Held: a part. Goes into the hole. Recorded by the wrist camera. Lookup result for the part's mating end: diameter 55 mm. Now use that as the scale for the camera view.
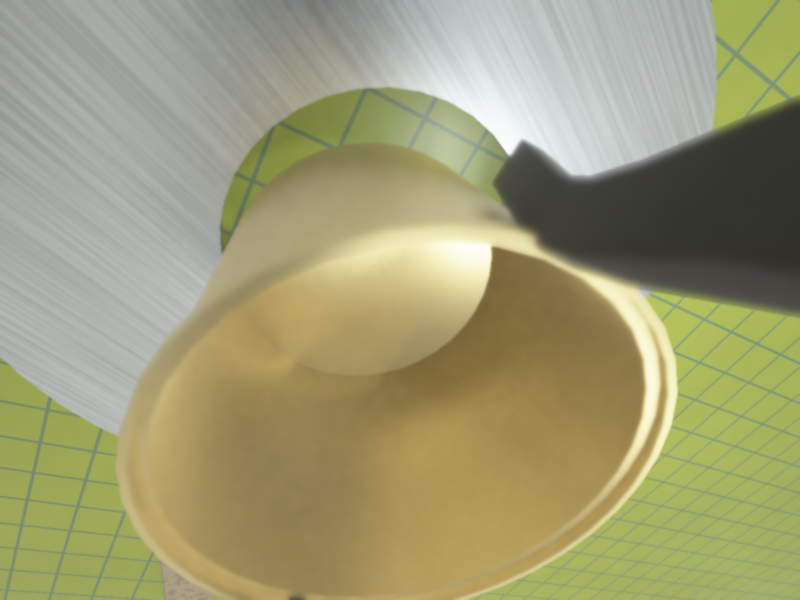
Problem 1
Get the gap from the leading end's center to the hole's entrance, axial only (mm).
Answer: 8.4
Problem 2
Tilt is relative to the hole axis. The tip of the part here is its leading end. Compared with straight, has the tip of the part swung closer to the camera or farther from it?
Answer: farther
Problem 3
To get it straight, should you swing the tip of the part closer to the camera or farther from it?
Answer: closer
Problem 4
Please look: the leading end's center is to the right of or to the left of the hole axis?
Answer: Left
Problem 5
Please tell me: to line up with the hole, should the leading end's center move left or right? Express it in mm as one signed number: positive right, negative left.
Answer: 3.9
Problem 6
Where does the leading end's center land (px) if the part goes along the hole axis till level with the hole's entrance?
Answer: (363,255)
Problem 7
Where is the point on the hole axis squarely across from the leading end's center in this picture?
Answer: (384,268)
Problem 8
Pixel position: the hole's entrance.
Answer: (379,249)
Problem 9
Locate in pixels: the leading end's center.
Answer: (367,275)
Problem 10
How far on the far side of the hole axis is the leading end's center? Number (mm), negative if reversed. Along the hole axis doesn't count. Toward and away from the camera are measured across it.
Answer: 0.7
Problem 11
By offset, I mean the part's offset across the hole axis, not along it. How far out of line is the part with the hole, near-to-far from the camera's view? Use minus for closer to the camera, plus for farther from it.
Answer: +0.7 mm
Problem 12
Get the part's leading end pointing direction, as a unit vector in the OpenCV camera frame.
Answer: [-0.16, -0.53, 0.83]
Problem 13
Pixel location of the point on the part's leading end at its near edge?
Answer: (333,147)
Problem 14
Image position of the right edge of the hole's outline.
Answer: (525,212)
